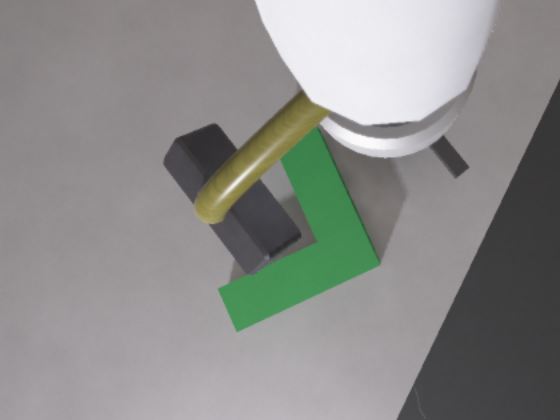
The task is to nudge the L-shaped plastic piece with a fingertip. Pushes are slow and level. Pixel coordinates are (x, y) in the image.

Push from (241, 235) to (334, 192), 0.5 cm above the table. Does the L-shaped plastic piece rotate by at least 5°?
Yes.
